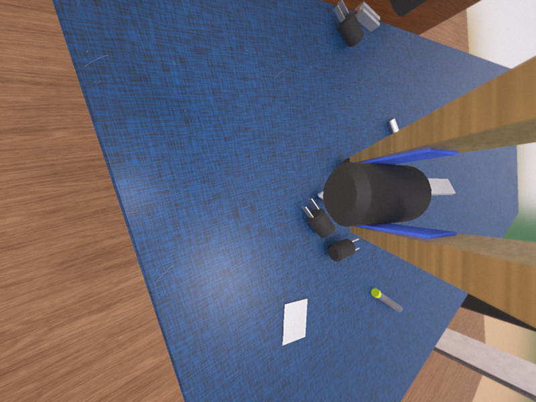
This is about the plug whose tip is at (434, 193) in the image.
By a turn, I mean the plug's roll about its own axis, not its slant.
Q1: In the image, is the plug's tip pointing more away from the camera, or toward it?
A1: Away

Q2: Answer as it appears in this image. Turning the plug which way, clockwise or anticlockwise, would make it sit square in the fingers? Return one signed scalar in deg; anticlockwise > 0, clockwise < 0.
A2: -24.4

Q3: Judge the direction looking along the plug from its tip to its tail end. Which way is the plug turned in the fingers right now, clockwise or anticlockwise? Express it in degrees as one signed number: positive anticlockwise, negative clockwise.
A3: -24.4
